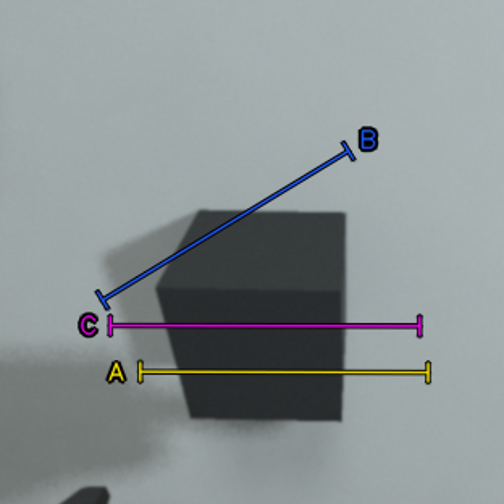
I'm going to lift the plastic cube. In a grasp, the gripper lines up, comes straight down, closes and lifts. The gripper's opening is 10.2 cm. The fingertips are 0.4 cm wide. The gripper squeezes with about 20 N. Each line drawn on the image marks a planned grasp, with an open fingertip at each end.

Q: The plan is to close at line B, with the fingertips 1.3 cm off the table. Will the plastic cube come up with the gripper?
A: No
